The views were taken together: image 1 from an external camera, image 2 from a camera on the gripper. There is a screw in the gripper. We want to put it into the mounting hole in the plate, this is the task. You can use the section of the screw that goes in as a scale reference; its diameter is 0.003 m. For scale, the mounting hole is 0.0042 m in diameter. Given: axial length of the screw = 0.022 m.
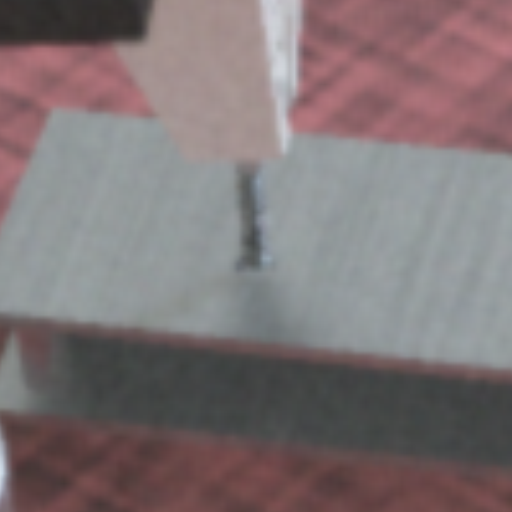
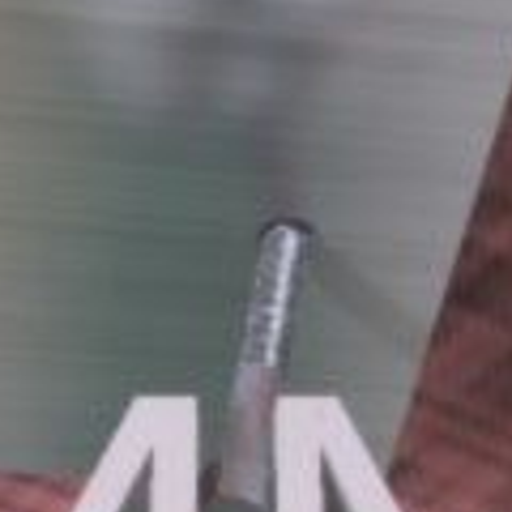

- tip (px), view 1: (257, 263)
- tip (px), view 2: (287, 242)

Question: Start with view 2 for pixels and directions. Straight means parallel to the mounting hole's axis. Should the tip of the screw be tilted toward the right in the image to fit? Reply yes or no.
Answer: no

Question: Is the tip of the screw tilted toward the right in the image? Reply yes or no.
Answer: yes
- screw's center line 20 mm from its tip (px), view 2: (237, 493)
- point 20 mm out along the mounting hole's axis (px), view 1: (238, 113)

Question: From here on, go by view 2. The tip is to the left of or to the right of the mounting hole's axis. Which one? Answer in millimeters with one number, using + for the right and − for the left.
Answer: 0.0
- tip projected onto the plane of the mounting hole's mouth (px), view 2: (287, 238)
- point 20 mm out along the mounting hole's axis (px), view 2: (290, 493)
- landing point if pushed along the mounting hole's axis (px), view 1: (257, 266)
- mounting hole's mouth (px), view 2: (286, 241)
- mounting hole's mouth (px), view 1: (254, 266)

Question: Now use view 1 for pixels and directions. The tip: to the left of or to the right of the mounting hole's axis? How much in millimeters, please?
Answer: right, 0.3 mm
